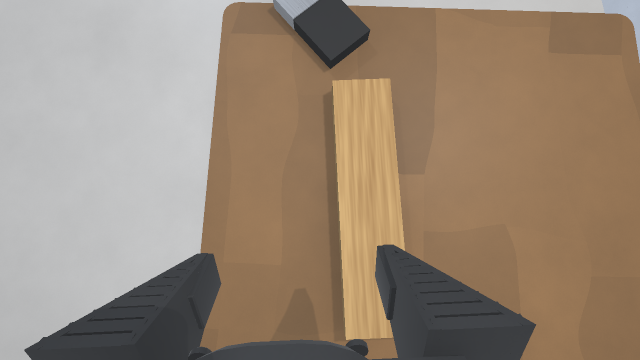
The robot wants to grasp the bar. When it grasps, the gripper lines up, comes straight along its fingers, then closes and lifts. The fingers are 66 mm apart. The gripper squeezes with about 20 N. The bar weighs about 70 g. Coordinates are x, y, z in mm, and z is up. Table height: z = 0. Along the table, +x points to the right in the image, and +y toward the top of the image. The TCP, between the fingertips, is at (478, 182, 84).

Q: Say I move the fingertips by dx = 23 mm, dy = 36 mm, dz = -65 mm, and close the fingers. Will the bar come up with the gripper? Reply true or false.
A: false

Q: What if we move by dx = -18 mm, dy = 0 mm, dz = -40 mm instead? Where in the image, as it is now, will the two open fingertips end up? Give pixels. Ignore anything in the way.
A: (211, 256) and (329, 251)

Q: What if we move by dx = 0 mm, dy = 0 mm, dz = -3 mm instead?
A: (220, 267) and (373, 260)

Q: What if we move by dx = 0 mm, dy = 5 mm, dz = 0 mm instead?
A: (218, 255) and (375, 248)

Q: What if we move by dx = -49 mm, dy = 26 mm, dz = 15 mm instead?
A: (77, 203) and (252, 195)
